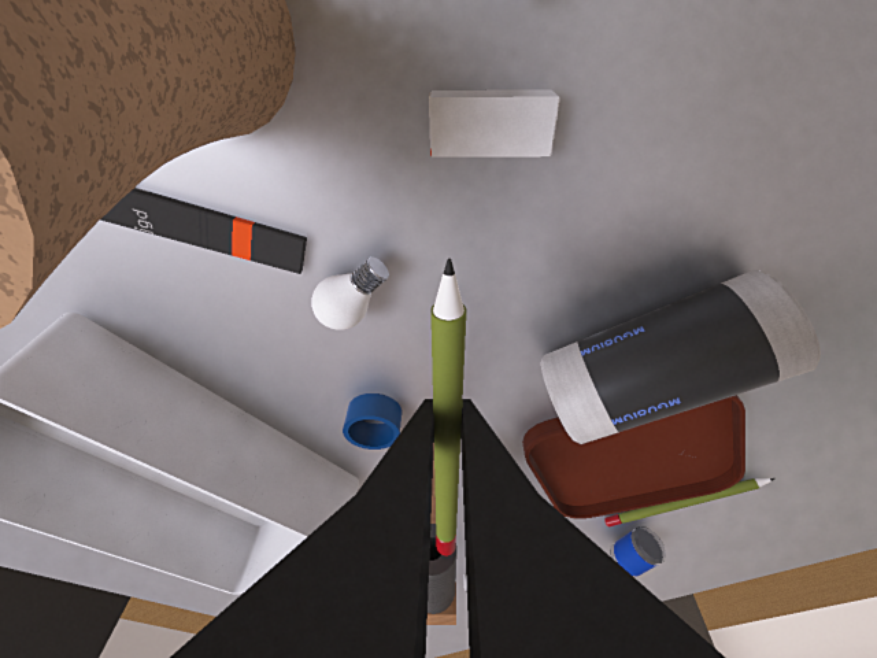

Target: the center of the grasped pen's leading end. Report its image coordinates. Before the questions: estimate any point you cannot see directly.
(446, 546)

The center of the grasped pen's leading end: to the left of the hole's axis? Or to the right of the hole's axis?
right

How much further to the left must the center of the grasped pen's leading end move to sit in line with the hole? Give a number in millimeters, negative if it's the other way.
5

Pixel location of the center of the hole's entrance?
(432, 548)

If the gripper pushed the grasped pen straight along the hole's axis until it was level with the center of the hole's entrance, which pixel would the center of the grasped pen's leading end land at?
(446, 549)

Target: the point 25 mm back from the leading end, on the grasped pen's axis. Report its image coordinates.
(446, 515)

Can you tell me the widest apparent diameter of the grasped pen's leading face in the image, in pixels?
15

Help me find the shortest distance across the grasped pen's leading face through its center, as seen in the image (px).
14
